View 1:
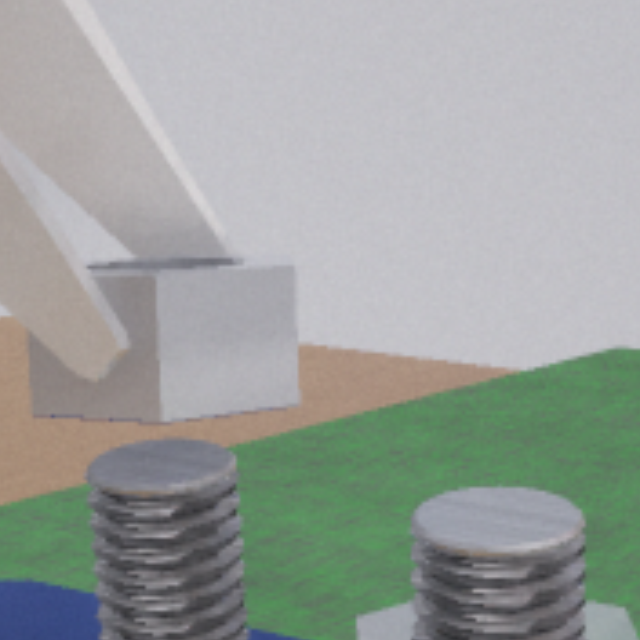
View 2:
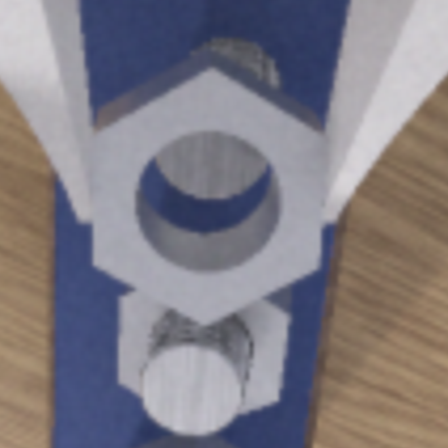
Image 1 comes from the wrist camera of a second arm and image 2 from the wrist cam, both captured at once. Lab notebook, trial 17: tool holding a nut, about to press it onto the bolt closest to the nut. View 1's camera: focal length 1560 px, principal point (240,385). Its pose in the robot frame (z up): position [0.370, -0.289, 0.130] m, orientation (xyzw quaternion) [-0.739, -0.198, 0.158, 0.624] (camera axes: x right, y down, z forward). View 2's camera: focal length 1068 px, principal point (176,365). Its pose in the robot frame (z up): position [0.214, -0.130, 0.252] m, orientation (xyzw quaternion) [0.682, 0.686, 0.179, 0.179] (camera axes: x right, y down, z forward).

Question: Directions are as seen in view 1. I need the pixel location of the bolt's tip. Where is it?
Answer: (161,461)
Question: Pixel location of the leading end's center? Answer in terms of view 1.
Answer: (168,399)
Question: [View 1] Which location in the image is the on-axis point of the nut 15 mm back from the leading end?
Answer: (163,280)
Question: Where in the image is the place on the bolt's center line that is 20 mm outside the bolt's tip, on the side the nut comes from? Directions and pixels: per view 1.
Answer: (149,308)
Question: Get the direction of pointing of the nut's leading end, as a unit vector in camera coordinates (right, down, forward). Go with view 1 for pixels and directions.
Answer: [0.04, 0.99, 0.14]
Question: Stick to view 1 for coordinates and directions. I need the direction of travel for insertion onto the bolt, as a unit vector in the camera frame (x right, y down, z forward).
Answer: [0.06, 0.96, 0.28]
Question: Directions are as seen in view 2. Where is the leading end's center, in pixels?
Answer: (205,170)
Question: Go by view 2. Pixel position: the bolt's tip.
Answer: (211,142)
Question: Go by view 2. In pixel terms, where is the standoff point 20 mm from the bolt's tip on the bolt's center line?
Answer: (196,184)
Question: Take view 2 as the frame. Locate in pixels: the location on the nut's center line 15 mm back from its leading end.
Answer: (208,199)
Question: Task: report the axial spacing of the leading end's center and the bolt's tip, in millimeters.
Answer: 8.3 mm
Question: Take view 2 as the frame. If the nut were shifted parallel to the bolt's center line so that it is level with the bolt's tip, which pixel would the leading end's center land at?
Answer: (211,153)
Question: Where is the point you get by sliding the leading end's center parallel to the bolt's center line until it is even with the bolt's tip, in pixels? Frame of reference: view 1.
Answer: (173,462)
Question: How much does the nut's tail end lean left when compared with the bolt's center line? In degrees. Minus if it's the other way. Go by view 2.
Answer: -6
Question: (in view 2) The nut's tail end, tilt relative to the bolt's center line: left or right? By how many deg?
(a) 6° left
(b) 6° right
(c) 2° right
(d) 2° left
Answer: b
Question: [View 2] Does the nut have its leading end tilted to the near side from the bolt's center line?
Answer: No
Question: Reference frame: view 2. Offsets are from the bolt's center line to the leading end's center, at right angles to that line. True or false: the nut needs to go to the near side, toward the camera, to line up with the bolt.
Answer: True
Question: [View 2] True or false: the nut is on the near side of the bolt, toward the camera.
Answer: False
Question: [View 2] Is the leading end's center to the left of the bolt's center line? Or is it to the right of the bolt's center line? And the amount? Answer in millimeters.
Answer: Right, 0.6 mm
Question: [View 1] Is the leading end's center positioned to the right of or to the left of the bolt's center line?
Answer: Right
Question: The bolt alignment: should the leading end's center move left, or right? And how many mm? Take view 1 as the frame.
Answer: Left, 1.6 mm
